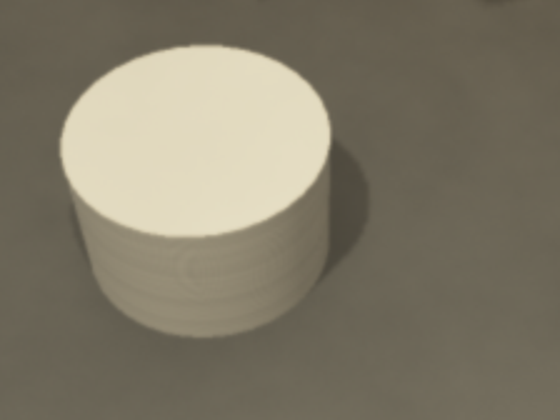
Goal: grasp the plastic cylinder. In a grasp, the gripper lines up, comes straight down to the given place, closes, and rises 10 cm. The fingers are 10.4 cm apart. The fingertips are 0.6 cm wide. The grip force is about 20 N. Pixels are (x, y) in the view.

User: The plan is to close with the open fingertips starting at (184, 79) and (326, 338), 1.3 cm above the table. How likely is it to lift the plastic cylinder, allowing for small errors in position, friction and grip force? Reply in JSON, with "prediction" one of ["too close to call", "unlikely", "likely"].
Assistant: {"prediction": "likely"}
